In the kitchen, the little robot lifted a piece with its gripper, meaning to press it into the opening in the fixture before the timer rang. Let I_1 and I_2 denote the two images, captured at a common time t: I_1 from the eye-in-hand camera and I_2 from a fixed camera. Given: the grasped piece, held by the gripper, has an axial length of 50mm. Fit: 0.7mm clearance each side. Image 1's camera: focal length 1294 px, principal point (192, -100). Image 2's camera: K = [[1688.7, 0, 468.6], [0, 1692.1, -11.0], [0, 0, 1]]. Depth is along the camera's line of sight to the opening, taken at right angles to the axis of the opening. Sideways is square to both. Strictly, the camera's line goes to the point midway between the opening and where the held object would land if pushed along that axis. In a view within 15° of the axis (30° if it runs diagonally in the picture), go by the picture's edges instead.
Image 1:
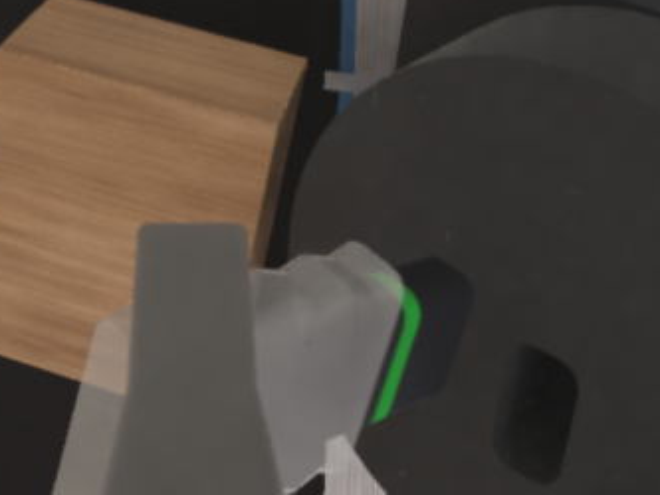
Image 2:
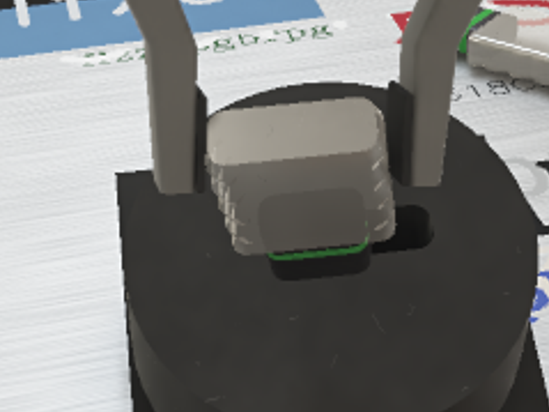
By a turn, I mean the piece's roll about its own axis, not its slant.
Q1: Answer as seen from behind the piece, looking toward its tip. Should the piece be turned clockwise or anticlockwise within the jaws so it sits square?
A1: anticlockwise
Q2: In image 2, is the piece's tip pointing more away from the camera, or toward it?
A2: away
